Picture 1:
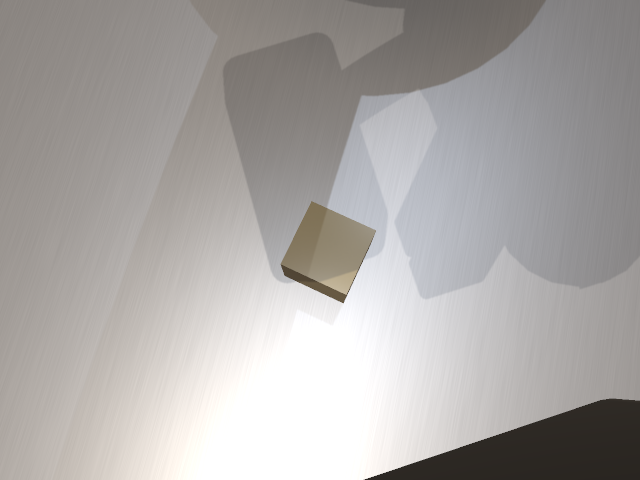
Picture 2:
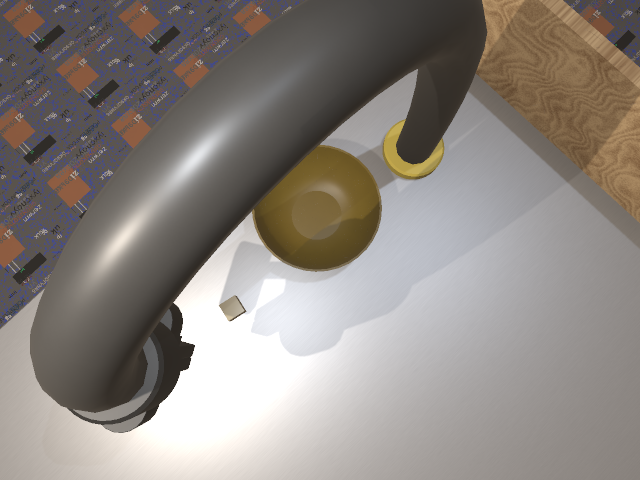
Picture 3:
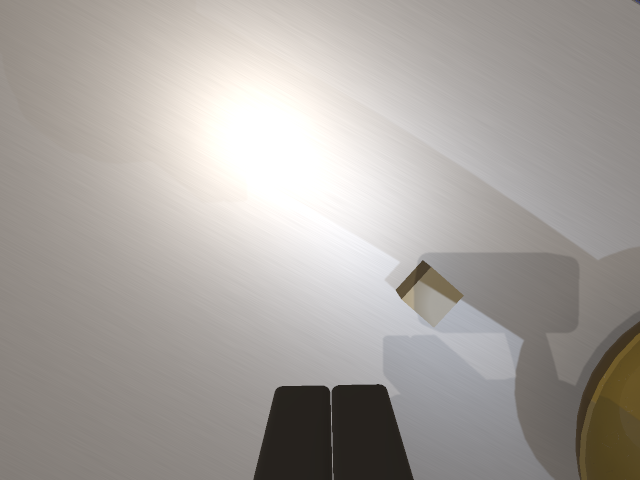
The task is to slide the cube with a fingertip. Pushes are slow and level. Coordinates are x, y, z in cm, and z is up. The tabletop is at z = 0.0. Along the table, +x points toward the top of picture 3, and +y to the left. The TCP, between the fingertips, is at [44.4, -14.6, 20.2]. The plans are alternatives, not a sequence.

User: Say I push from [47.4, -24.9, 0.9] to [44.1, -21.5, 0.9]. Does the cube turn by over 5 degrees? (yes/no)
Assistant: no

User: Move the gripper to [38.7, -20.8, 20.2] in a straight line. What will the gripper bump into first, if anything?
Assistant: Nothing

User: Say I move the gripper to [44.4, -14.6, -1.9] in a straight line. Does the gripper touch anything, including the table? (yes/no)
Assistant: yes

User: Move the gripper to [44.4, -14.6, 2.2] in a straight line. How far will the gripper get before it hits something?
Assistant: All the way

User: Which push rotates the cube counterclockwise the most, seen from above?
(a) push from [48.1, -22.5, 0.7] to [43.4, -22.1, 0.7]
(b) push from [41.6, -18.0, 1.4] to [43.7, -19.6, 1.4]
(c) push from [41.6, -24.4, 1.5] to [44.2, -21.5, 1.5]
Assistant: (c)
